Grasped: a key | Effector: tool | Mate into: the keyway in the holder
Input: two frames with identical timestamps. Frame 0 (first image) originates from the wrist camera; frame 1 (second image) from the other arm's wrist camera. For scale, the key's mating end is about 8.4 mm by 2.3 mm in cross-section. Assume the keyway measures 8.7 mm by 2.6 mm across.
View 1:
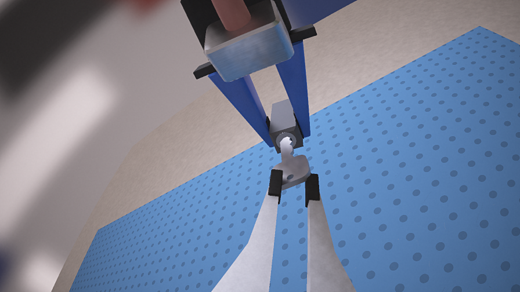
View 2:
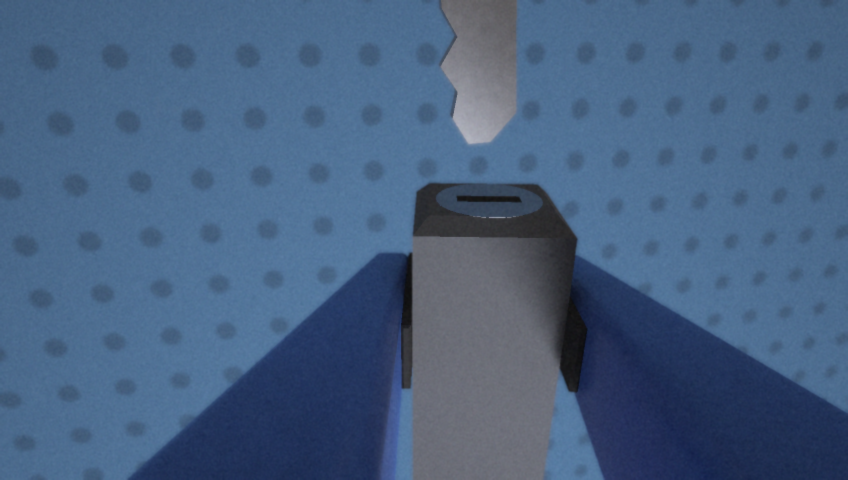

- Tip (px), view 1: [286, 138]
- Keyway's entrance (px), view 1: [286, 141]
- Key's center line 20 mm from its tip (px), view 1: [288, 154]
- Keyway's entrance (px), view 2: [488, 199]
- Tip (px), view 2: [477, 140]
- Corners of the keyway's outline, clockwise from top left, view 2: [456, 195], [519, 196], [522, 202], [457, 201]
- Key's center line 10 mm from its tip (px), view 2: [475, 48]
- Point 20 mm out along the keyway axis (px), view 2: [498, 41]
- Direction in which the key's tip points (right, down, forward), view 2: [0.08, 0.90, 0.42]
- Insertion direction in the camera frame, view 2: [0.00, 0.91, 0.41]
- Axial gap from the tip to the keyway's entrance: 9.5 mm
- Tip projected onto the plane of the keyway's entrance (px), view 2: [473, 217]
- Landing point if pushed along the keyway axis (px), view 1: [286, 131]

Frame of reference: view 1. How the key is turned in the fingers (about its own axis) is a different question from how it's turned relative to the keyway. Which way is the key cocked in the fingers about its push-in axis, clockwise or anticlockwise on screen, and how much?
anticlockwise, 31°

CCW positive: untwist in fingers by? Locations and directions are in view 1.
-31°

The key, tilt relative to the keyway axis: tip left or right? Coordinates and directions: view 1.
Left

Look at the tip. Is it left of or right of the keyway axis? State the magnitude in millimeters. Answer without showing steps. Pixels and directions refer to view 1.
0.0 mm

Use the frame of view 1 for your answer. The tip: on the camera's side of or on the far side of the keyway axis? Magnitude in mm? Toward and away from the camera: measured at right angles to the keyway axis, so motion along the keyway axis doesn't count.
7.7 mm to the camera's side

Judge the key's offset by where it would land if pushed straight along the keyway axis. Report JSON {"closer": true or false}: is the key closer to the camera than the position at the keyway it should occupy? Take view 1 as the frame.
{"closer": true}

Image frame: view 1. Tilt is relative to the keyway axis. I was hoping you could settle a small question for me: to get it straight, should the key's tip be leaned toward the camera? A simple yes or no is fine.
Yes

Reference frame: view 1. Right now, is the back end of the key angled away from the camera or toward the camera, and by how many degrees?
Toward the camera, 3 degrees
